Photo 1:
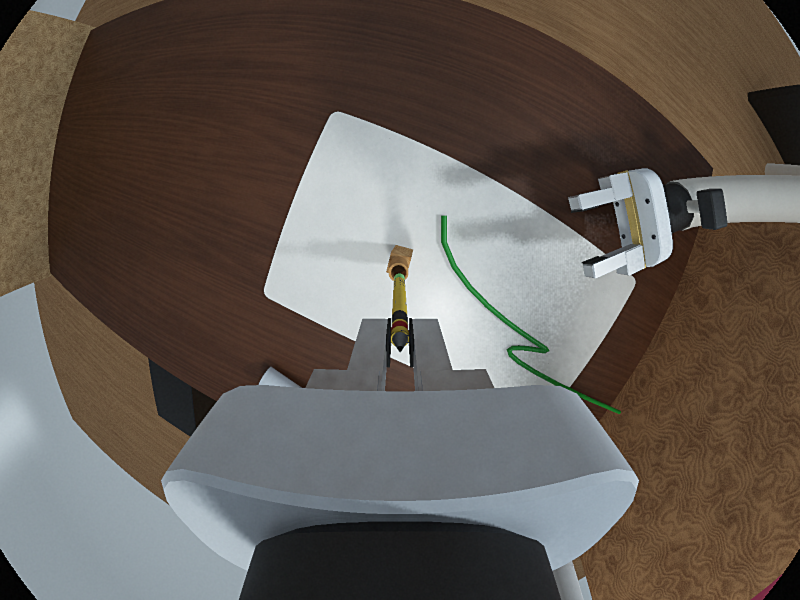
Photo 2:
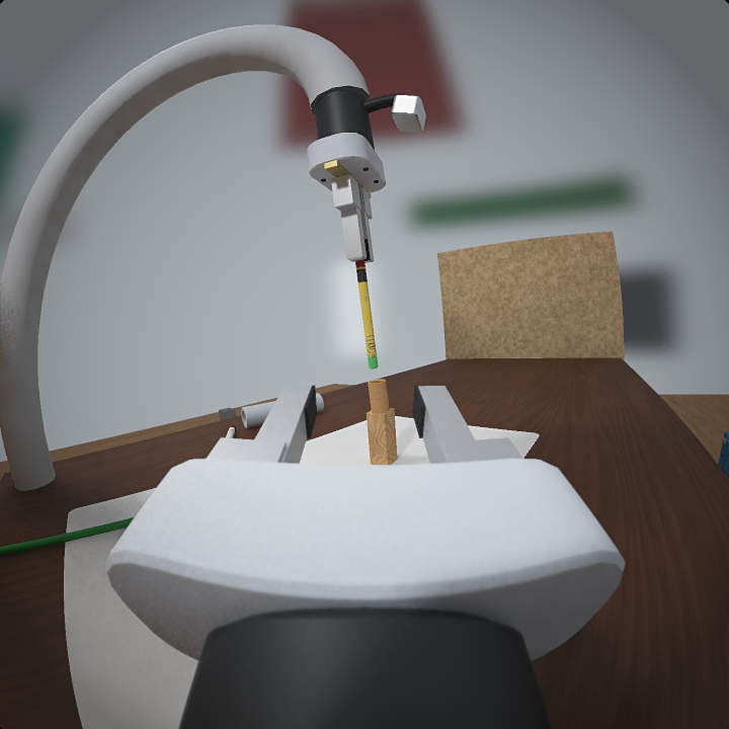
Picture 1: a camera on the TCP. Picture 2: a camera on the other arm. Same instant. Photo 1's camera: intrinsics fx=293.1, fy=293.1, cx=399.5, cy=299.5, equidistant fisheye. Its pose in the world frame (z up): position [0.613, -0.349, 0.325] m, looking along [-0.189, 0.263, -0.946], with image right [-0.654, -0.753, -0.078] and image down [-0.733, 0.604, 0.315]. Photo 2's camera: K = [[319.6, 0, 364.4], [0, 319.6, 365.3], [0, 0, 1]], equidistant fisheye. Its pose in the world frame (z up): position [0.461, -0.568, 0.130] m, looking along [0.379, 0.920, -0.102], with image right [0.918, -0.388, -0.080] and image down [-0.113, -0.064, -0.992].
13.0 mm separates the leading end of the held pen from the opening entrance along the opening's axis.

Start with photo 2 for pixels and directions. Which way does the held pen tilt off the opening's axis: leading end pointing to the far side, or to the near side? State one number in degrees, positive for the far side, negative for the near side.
0.3

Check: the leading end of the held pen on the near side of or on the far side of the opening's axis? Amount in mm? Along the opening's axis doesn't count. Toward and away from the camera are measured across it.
0 mm

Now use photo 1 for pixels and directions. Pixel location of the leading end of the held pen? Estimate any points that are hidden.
(399, 278)

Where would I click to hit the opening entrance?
(398, 272)

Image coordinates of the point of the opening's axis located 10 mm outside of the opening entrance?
(398, 275)

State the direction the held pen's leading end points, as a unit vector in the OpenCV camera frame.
[-0.01, -0.34, 0.94]

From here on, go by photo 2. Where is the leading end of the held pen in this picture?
(373, 368)

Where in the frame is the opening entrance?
(376, 381)

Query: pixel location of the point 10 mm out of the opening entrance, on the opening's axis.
(375, 371)

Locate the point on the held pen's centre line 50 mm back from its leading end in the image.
(366, 315)

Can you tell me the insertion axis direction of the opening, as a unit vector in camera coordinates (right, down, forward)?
[0.12, 0.98, 0.17]

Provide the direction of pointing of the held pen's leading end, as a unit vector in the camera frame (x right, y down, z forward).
[0.13, 0.98, 0.17]

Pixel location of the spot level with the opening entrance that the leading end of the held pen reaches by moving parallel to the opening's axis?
(375, 381)

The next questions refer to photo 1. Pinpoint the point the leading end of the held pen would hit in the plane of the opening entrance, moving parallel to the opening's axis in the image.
(399, 274)
